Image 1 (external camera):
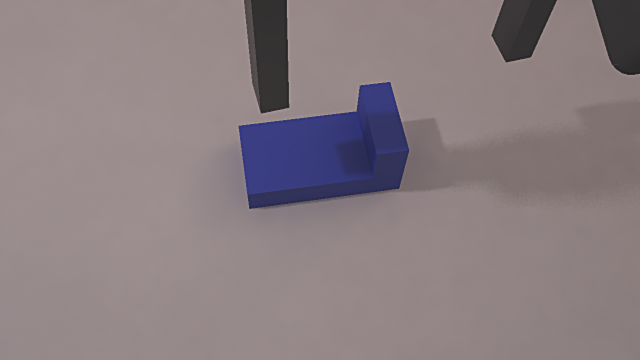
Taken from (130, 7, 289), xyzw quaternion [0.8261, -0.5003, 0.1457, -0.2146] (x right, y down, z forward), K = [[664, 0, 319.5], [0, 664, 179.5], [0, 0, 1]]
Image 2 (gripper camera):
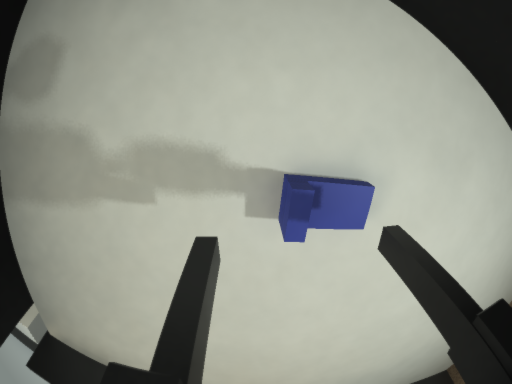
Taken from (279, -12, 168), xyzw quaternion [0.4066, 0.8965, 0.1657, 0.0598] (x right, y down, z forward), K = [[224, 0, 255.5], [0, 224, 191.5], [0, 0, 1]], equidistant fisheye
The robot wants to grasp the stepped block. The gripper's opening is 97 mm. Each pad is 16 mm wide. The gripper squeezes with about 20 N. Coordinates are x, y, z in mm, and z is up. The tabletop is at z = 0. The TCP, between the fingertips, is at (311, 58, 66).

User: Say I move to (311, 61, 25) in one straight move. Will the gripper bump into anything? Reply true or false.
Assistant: false

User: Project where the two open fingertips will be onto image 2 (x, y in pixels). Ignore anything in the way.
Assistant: (230, 218) and (357, 212)

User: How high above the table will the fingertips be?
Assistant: 25 mm
